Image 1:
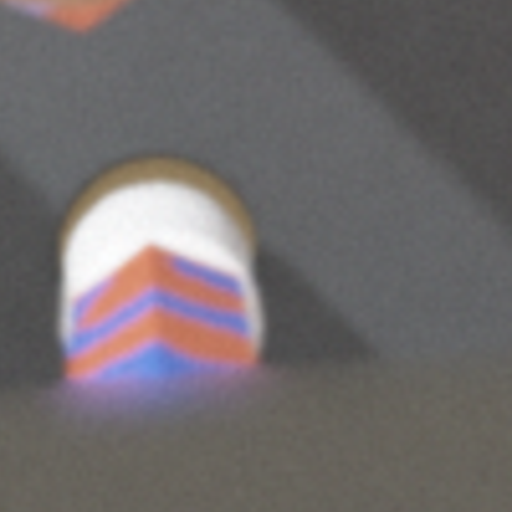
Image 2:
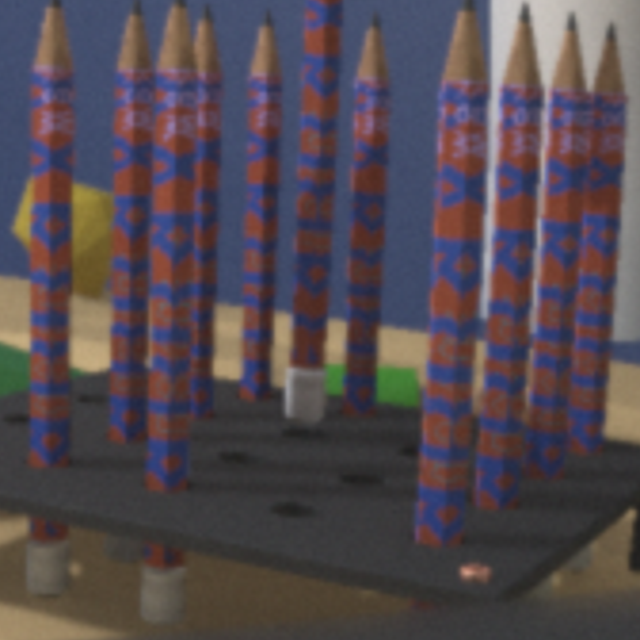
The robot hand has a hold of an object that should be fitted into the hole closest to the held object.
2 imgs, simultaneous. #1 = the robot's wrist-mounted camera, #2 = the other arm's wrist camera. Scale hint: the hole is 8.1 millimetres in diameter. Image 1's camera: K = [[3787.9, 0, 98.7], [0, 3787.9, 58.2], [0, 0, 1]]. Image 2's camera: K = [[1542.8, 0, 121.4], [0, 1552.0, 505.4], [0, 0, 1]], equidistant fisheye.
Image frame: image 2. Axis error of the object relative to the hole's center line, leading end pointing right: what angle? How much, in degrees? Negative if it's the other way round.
-1
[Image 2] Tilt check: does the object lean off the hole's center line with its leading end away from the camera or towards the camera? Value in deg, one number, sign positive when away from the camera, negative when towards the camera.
0
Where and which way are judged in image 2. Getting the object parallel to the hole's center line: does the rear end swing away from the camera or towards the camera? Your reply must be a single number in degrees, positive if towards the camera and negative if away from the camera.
0
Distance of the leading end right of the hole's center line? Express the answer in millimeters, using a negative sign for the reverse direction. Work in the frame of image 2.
0.0
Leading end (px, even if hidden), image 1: [157, 270]
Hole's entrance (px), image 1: [158, 257]
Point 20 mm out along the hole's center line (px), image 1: [167, 378]
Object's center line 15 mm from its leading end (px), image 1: [165, 365]
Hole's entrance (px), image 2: [303, 432]
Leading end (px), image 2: [304, 420]
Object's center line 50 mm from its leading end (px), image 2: [318, 152]
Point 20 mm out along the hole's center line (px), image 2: [308, 327]
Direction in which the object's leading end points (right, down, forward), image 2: [-0.03, 0.96, 0.28]
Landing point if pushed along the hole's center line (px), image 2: [303, 432]
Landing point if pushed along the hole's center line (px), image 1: [157, 257]
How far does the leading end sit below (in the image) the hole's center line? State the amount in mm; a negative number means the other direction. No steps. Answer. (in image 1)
0.0
